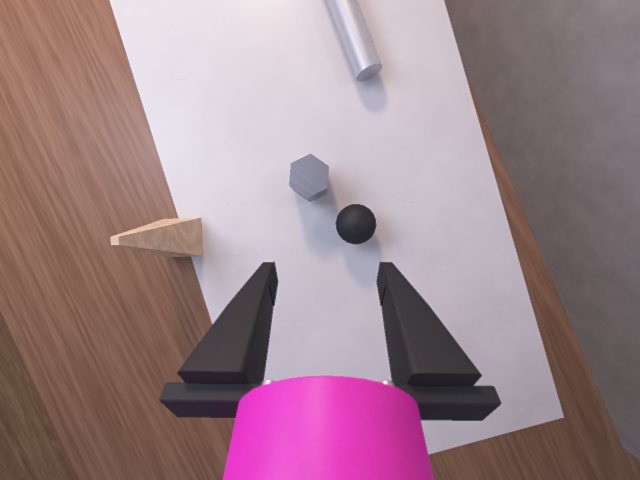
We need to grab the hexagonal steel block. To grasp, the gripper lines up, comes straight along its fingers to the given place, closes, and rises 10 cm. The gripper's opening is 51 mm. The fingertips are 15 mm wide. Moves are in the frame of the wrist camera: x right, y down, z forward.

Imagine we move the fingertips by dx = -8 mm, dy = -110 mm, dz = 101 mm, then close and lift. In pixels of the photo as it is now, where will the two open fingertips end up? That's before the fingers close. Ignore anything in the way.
(285, 131) and (344, 130)

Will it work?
No.
